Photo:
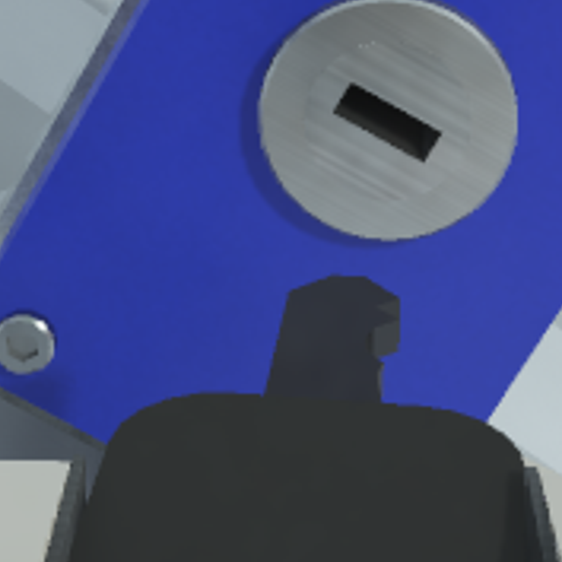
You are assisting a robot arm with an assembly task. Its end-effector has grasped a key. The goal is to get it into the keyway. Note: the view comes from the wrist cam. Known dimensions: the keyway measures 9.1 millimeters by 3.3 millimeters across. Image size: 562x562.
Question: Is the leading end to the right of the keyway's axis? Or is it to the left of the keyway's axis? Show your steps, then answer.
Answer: Leading end at [348, 291], keyway at [387, 122]
Gap along the axis ≈ 25.4 mm
Pushed straight in, it lands at [357, 171]
Its miss has a component of 26.7 px left
Scale that way ≈ 11.56 px/mm
Offset = 26.7 / 11.56 = 2.3 mm
=> left
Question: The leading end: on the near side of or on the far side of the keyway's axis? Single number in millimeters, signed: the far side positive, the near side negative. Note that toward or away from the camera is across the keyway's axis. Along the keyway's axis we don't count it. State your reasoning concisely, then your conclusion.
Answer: Leading end at [348, 291], keyway at [387, 122]
Gap along the axis ≈ 25.4 mm
Pushed straight in, it lands at [357, 171]
Its miss has a component of 50.4 px to the far side
Scale that way ≈ 10.9 px/mm
Offset = 50.4 / 10.9 = 4.6 mm
=> 4.6
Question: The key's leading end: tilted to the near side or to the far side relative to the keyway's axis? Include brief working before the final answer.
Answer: Leading end at [348, 291]
30 mm back along its center line: [308, 519]
If it were straight, that would be at [333, 494]
The difference has a component of 27.3 px to the far side
At about 14.73 px/mm, that's 27.3 / 14.73 = 1.9 mm
Its back end leans asin(1.9 / 30) = 4° that way, so its leading end points to the near side
=> near side
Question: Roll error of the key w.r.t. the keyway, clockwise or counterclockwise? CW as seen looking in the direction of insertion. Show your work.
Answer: Across its leading end, its midline runs from [331, 290] to [365, 292]
Matched to the keyway, that would run from [334, 283] to [363, 299]
So it's rolled about 28° counterclockwise
=> counterclockwise
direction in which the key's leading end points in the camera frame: [0.10, -0.30, 0.95]
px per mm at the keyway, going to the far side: 11.0
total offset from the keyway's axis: 5.2 mm
